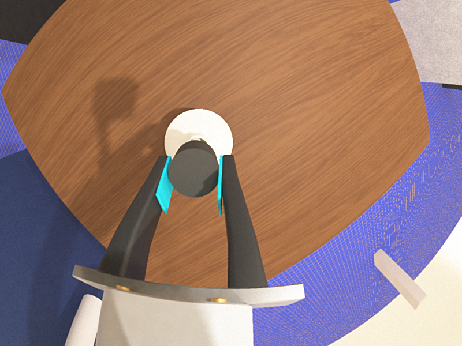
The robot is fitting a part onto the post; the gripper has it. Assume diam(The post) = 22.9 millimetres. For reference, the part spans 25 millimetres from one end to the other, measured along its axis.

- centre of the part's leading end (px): [195, 161]
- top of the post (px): [197, 148]
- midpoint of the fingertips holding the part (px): [196, 165]
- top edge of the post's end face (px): [197, 135]
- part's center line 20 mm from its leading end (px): [194, 171]
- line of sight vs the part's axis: 16°
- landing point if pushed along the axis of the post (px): [197, 148]
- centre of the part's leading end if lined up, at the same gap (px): [196, 161]
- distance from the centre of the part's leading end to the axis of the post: 0.4 mm
